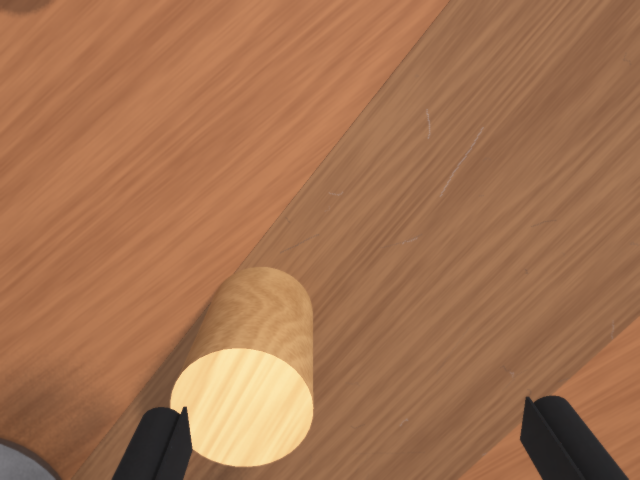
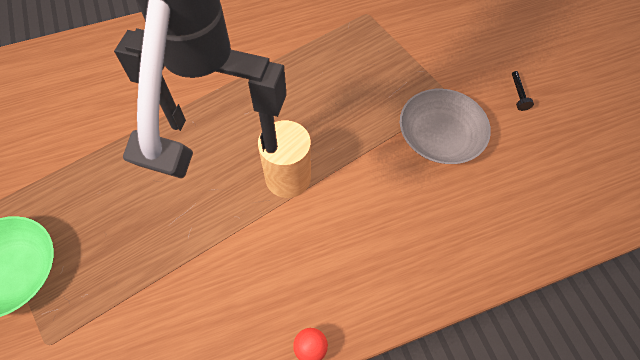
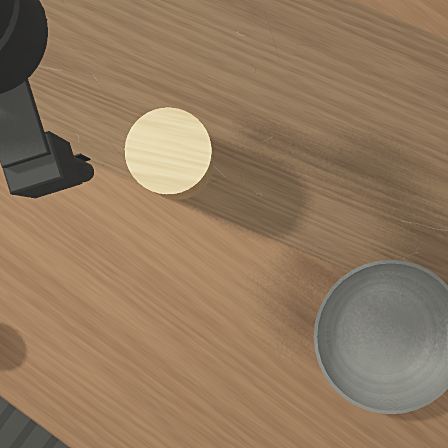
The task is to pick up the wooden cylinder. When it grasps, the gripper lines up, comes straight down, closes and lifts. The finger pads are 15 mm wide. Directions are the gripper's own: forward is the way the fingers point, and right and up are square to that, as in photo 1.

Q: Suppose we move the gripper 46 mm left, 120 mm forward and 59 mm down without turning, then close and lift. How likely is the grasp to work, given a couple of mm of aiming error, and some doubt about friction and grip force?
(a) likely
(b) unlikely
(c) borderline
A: a

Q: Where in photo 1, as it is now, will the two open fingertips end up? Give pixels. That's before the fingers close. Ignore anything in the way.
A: (170, 367) and (337, 362)

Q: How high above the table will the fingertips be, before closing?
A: 47 mm
